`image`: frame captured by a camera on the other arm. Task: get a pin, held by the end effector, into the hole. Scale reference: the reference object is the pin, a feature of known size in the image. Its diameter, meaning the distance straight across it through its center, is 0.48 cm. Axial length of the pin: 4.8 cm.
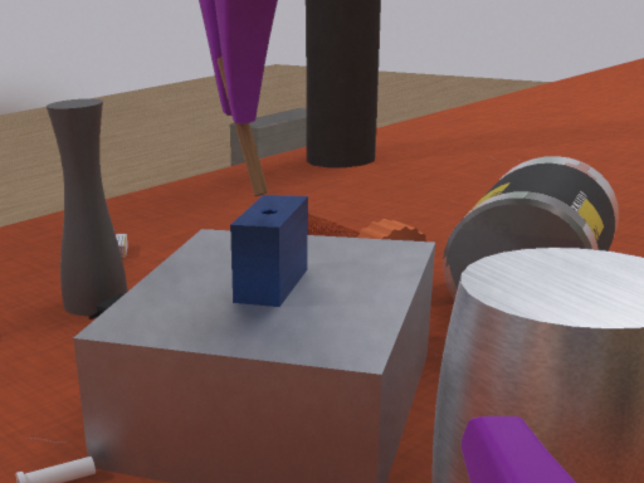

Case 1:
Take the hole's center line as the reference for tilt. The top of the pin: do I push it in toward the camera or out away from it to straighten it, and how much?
In toward the camera, 18 degrees

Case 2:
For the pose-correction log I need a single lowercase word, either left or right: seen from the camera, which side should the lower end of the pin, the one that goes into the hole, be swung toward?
left

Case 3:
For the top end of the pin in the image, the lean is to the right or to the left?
left

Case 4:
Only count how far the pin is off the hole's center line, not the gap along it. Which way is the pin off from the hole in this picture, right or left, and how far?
Left, 2.4 mm

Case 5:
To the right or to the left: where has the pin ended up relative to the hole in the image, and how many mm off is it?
To the left, 2.4 mm

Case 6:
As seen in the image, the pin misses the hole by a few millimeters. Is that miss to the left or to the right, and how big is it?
To the left, 2.4 mm
